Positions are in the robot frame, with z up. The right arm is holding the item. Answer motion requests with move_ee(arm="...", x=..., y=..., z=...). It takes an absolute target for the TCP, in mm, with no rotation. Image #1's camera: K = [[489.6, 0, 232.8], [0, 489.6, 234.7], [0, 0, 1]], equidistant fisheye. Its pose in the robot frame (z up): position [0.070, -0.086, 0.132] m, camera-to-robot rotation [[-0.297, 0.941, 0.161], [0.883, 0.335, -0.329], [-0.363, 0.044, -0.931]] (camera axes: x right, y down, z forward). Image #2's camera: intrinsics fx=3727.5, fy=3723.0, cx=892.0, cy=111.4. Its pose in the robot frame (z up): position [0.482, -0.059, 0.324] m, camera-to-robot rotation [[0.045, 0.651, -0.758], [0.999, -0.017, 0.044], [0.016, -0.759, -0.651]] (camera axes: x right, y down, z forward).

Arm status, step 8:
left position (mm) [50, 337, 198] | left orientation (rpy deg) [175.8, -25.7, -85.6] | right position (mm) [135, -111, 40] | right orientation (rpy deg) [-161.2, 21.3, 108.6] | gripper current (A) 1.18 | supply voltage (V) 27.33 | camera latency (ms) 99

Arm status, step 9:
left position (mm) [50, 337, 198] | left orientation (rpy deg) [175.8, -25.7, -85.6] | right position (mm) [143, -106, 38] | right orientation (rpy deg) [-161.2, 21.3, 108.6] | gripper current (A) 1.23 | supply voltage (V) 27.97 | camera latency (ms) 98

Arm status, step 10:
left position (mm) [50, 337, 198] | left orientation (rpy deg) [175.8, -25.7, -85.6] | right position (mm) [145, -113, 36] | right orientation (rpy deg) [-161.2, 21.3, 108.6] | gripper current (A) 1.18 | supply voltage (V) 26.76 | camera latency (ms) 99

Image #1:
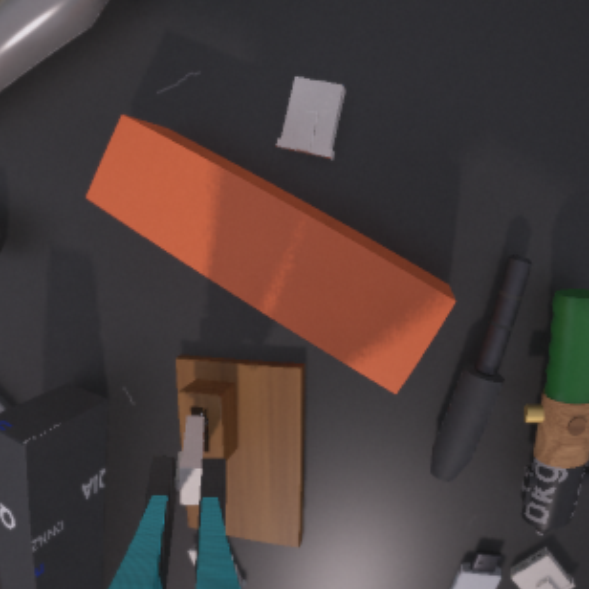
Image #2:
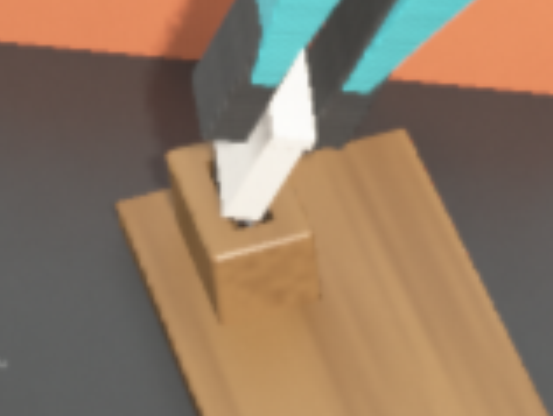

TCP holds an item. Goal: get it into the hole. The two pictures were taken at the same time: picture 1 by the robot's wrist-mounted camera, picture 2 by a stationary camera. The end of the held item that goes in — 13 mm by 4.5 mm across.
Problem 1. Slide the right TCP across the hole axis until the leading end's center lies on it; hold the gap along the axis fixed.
move_ee(arm="right", x=145, y=-113, z=36)

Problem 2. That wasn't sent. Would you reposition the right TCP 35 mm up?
move_ee(arm="right", x=145, y=-113, z=71)
